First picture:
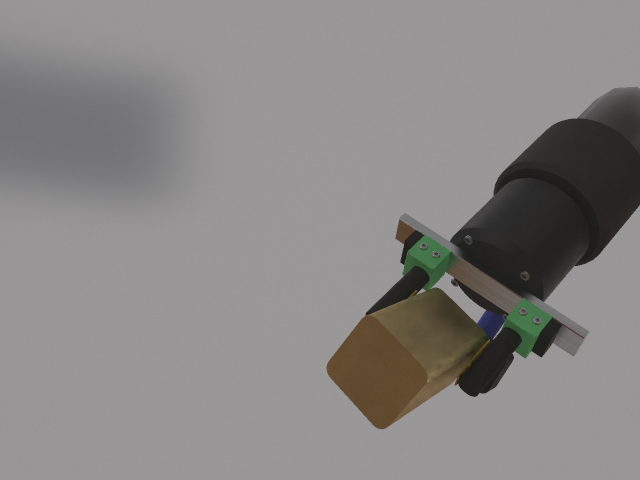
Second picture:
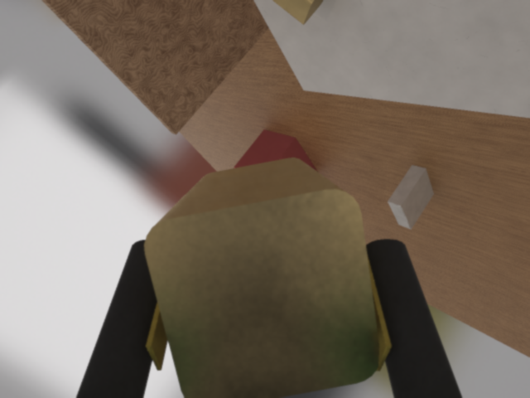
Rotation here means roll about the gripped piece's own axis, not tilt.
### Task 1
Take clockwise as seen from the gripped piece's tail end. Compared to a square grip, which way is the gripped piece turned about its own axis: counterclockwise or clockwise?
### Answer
counterclockwise

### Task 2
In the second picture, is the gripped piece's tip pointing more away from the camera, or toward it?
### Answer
away

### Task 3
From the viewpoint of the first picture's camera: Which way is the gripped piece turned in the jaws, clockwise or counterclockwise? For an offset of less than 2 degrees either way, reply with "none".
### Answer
clockwise
